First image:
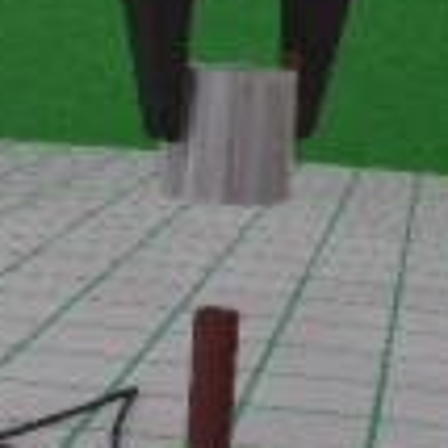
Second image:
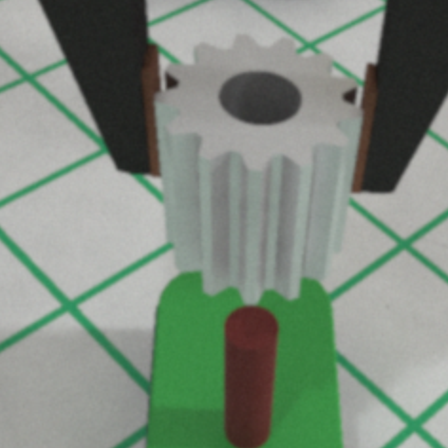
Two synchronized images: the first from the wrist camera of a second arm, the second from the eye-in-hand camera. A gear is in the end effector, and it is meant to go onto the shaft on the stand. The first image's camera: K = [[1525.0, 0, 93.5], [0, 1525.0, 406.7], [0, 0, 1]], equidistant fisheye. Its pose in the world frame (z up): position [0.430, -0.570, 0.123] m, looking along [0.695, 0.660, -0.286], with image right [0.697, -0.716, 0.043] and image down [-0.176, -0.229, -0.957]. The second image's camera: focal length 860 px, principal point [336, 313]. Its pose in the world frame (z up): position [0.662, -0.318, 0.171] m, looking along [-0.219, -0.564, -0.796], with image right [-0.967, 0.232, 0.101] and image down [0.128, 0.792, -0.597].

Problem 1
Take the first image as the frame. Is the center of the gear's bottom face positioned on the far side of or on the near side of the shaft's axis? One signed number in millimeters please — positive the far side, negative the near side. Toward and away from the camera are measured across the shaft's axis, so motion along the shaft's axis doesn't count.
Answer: 0
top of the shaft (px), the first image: [217, 311]
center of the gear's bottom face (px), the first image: [224, 197]
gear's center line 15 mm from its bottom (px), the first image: [229, 115]
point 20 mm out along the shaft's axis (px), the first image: [223, 205]
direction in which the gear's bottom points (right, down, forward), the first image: [-0.04, 0.96, 0.29]
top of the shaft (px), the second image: [251, 326]
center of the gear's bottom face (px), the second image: [255, 235]
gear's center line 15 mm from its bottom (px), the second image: [258, 154]
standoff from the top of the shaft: 22 mm
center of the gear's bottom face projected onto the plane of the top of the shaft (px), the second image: [251, 326]
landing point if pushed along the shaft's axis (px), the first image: [217, 311]
